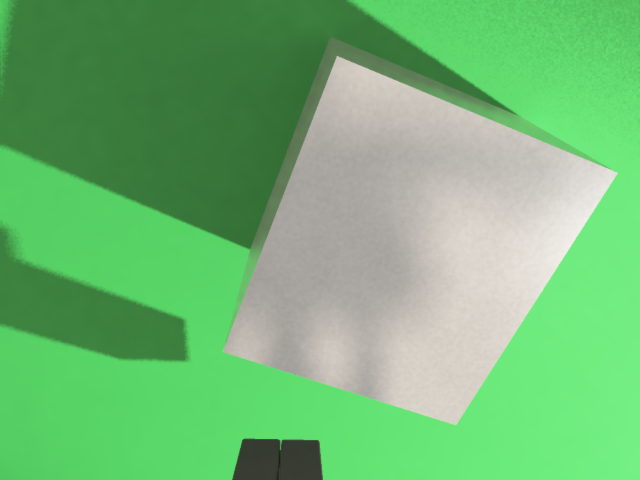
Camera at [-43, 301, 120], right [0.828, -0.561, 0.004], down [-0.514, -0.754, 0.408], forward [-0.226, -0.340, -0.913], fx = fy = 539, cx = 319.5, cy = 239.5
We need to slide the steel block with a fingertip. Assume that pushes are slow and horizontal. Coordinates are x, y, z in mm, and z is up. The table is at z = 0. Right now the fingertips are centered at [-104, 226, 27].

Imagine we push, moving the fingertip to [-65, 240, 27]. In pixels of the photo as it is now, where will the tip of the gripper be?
[392, 336]

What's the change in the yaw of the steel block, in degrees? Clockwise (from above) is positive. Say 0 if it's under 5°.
-16
